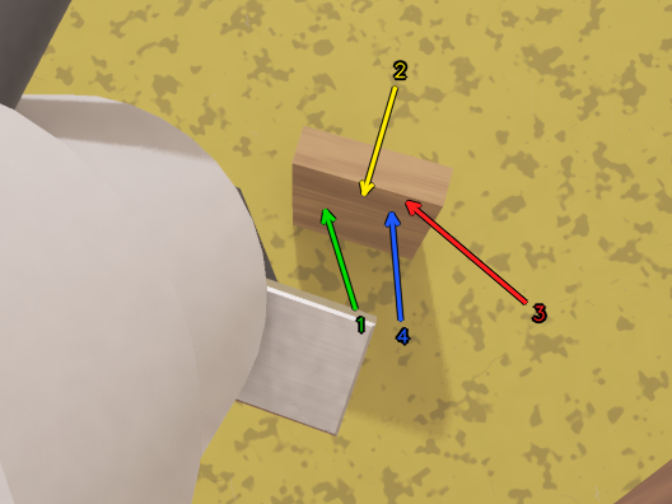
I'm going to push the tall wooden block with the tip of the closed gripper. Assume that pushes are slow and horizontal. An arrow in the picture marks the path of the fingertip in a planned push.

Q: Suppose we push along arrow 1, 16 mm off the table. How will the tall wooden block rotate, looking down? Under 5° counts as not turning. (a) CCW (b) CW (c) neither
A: b
